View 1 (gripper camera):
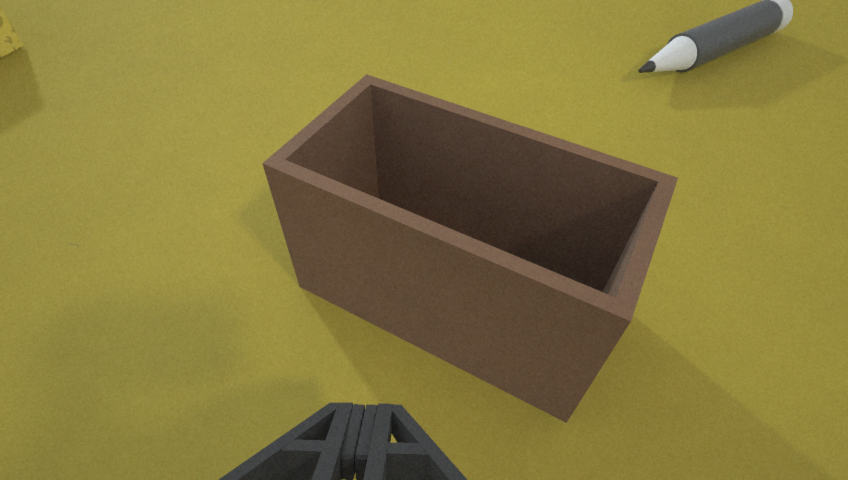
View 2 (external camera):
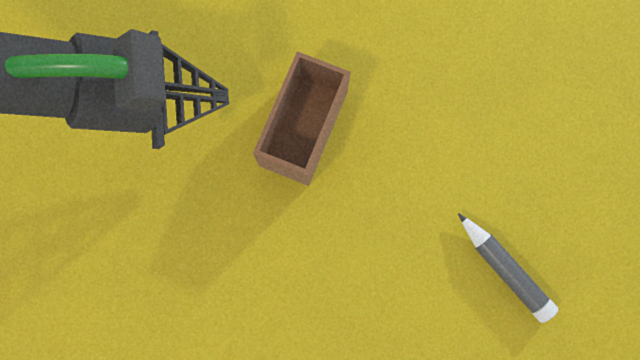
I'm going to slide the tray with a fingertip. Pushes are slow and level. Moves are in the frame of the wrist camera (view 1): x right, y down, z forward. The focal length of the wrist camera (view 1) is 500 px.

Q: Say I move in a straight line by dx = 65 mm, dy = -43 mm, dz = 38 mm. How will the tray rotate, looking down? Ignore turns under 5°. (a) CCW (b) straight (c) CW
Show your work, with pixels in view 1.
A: The push goes from (365, 414) to (634, 195).
In view 1, it goes mostly right.
The center of mass is at (460, 248). Projected to the push's height, it's at (467, 189).
The push's line passes below the center of mass.
Pushing right, below the center of mass, turns it counterclockwise.
Answer: a

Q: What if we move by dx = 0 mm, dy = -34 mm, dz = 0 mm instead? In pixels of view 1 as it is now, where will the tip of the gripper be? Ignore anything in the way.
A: (365, 231)

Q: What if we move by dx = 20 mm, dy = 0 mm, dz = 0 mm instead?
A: (473, 414)

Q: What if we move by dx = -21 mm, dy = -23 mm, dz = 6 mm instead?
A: (264, 284)

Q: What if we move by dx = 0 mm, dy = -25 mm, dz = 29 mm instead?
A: (379, 267)

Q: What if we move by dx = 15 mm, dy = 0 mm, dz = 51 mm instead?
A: (440, 351)

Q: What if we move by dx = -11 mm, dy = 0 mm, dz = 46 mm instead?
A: (345, 356)
